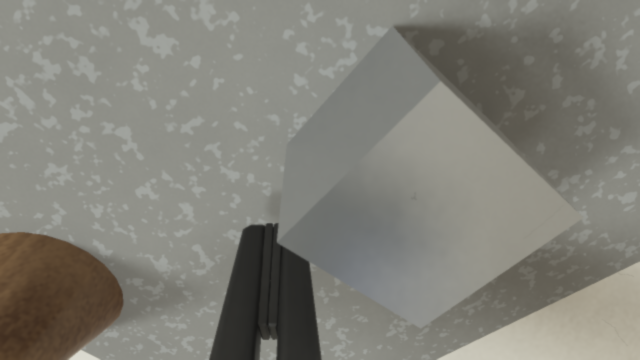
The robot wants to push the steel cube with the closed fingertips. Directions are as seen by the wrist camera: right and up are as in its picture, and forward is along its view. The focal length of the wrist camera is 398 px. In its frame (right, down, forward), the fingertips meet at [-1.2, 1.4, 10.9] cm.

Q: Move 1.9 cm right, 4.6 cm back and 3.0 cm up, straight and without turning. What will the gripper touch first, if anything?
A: The steel cube
